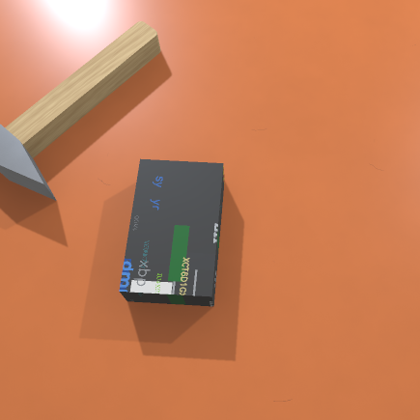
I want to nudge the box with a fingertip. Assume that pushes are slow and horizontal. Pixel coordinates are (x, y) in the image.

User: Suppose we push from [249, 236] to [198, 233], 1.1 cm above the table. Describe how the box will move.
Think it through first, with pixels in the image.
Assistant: In the image, it goes mostly left.
The center of mass is at [176, 231].
The push's line passes through the center of mass.
Pushing left, through the center of mass, slides it with almost no turn.
Answer: It slides along with almost no turn.
